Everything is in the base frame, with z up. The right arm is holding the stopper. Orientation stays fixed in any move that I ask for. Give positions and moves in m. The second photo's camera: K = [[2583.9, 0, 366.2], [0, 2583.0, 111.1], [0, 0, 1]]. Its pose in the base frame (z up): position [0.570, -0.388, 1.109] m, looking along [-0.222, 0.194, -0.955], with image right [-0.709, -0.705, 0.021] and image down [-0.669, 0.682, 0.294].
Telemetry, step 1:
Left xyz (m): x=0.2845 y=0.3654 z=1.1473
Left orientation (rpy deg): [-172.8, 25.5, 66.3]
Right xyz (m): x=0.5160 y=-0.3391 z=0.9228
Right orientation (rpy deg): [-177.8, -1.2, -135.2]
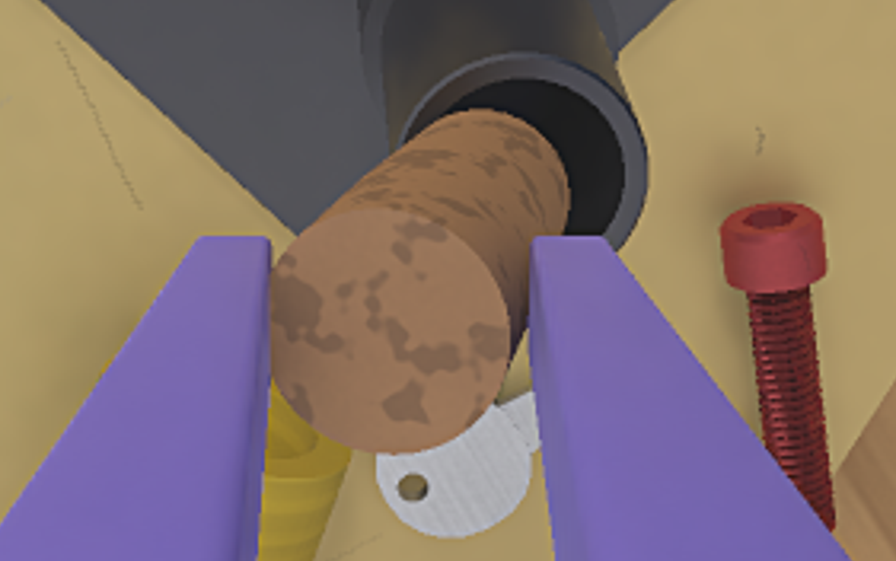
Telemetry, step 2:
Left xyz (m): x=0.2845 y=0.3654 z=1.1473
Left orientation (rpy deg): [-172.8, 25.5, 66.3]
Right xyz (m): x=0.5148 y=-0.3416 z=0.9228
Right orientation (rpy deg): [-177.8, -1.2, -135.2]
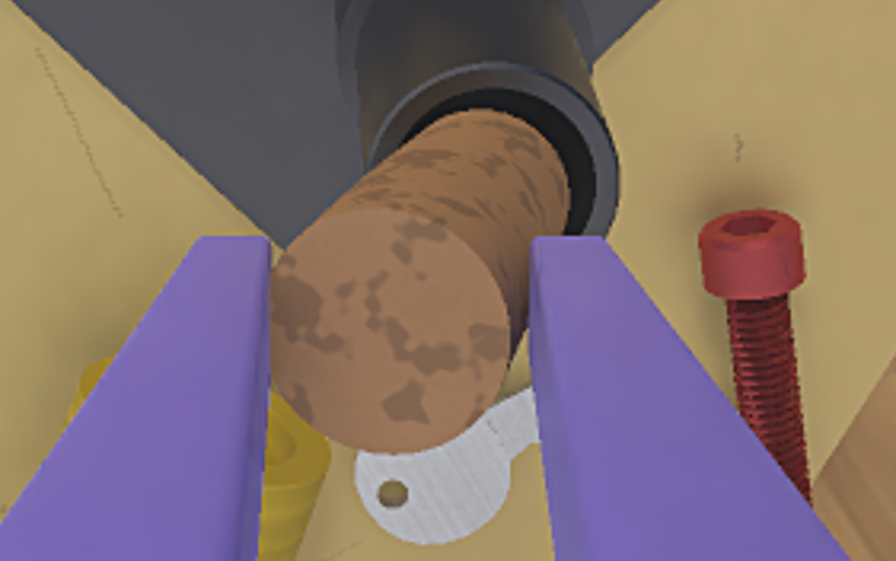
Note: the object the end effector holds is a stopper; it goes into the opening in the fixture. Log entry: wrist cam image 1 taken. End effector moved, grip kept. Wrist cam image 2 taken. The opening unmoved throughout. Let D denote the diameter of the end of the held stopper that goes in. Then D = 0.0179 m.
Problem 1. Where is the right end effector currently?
x=0.5148 y=-0.3416 z=0.9228
